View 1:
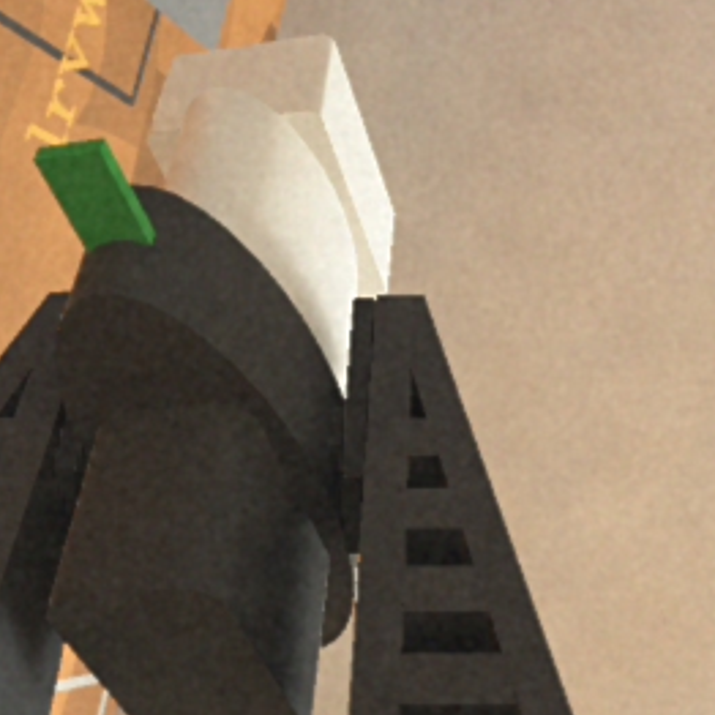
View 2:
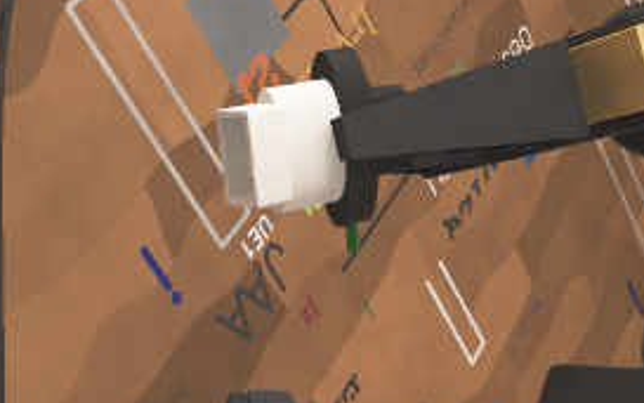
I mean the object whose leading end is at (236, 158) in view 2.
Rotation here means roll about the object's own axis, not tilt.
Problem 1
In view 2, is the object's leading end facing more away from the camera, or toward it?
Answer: Toward
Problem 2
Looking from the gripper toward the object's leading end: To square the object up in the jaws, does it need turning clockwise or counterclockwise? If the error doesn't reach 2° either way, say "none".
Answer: Clockwise
